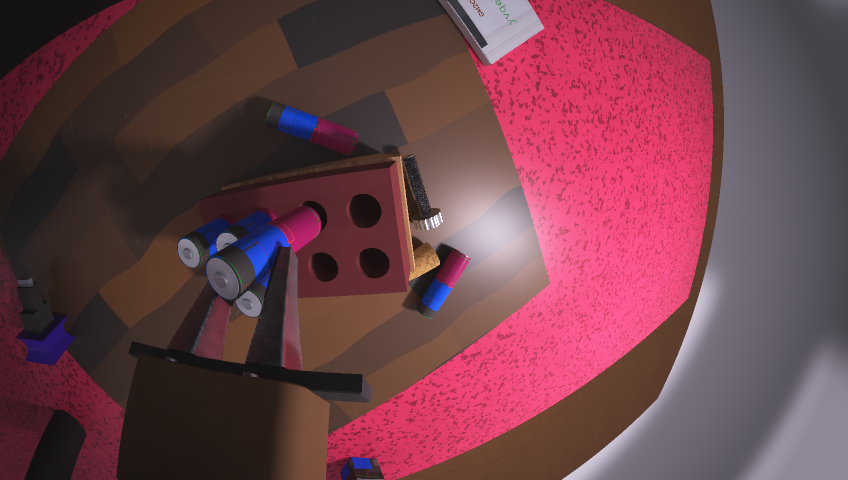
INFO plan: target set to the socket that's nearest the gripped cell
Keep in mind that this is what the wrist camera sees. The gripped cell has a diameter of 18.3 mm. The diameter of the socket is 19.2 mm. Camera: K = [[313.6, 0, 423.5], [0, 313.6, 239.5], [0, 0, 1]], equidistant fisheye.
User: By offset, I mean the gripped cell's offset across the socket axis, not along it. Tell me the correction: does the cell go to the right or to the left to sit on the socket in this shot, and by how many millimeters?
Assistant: To the left, 2.0 millimeters
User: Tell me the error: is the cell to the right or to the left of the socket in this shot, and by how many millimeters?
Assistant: To the right, 2.0 millimeters
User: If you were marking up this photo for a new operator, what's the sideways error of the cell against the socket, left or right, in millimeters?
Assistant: Right, 2.0 mm
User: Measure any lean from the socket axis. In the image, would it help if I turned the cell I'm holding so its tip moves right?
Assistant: No
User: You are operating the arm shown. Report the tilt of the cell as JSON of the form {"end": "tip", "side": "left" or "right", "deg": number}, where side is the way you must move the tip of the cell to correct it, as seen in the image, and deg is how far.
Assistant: {"end": "tip", "side": "left", "deg": 8}
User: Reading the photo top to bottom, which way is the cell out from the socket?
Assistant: Toward the top
